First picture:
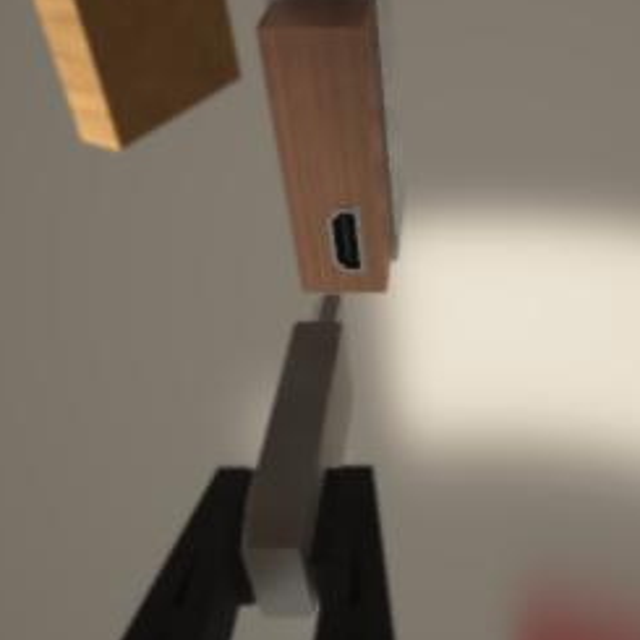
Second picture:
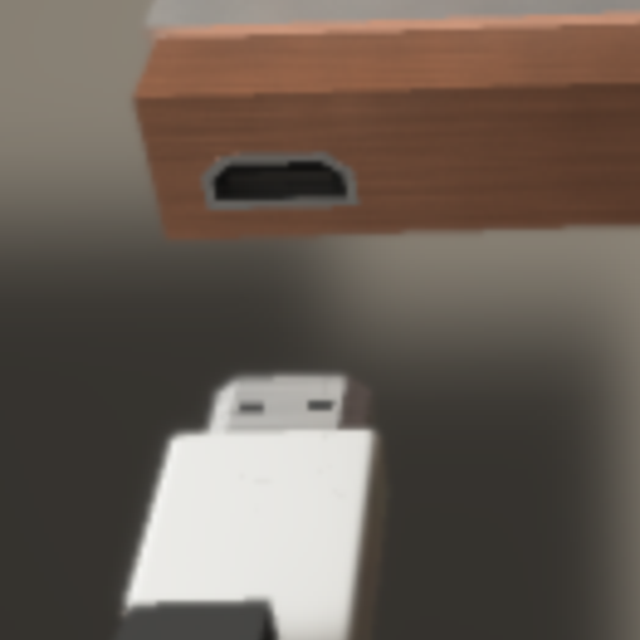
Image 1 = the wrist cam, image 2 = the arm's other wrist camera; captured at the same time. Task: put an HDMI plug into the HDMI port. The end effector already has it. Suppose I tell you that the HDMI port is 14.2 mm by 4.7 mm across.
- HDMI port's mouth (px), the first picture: (346, 241)
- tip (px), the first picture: (332, 324)
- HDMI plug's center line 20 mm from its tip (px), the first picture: (314, 411)
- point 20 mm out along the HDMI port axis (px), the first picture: (333, 304)
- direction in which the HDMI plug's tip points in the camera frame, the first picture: [-0.01, -0.62, 0.79]
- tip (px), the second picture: (295, 393)
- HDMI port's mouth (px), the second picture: (278, 181)
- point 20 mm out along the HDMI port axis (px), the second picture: (250, 295)
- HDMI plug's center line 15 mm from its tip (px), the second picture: (272, 512)
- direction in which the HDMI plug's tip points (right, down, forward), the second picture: [-0.01, -0.62, 0.79]
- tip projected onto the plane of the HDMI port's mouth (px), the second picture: (334, 196)
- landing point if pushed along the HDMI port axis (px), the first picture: (353, 218)

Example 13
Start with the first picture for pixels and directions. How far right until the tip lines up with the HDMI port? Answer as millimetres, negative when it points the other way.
-0.6

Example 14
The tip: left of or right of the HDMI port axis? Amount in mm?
0.6 mm right

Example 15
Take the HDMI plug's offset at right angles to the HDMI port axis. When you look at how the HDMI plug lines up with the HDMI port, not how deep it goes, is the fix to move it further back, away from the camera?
Yes

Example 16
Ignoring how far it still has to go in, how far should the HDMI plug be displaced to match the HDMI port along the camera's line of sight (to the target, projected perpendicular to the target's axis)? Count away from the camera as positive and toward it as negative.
+6.0 mm

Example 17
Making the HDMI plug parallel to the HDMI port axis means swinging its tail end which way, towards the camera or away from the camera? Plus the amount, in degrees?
0°
